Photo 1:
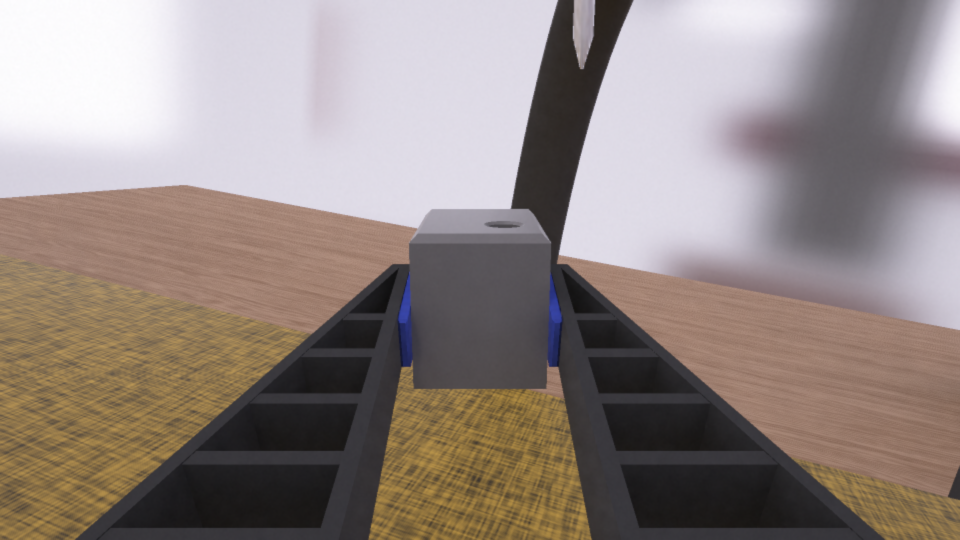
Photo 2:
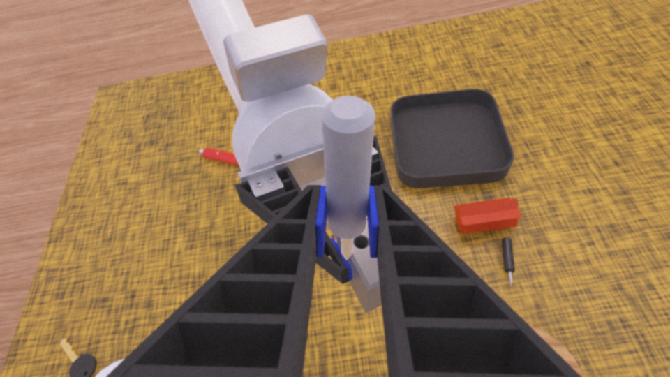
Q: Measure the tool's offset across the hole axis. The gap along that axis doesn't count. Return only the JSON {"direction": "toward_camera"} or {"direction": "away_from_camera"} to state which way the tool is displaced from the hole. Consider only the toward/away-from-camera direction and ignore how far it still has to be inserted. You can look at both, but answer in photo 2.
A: {"direction": "toward_camera"}
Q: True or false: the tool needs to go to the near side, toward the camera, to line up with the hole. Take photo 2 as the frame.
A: False
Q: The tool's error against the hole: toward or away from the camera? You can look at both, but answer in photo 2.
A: Toward
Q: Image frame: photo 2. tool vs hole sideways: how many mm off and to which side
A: 5.4 mm, left
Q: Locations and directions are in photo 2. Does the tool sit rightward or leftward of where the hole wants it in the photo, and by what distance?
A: Leftward, 5.4 mm
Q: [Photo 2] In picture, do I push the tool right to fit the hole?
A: Yes
